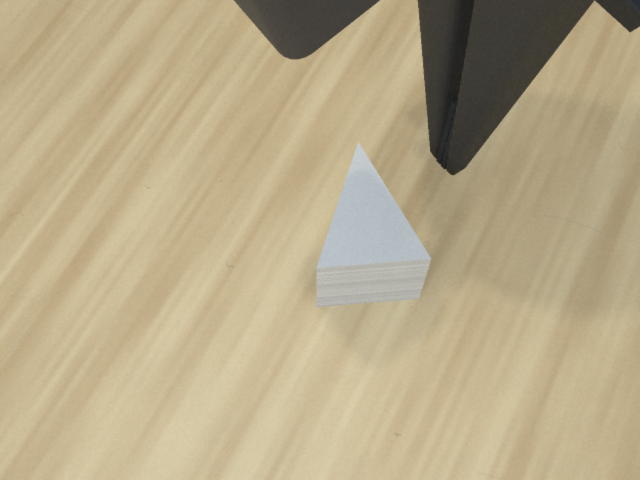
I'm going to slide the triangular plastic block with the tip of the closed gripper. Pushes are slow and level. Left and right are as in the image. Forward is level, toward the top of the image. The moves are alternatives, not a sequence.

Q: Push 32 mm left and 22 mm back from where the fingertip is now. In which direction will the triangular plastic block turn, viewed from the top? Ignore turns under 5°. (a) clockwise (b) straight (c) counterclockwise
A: c

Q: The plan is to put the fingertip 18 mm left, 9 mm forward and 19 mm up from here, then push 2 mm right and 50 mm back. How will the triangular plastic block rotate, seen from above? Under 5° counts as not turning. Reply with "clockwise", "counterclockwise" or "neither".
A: clockwise

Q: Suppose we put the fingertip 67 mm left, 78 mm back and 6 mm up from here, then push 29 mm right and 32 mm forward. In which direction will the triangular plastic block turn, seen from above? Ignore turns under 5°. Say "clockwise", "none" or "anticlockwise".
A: none

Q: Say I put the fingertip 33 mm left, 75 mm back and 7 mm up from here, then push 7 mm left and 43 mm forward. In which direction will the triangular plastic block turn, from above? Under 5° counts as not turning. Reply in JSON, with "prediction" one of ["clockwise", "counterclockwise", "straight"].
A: {"prediction": "clockwise"}

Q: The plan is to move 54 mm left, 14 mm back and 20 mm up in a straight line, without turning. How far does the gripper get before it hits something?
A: About 30 mm

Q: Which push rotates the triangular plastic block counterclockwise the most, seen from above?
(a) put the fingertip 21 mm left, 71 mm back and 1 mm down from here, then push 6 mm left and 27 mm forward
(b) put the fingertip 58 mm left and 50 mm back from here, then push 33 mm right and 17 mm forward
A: (b)

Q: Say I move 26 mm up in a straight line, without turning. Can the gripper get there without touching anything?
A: Yes.

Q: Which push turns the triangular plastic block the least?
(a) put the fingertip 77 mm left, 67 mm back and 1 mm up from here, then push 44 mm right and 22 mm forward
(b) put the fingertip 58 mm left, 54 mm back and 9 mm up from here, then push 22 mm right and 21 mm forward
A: (b)

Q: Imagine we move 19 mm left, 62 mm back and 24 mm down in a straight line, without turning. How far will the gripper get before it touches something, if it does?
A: About 18 mm
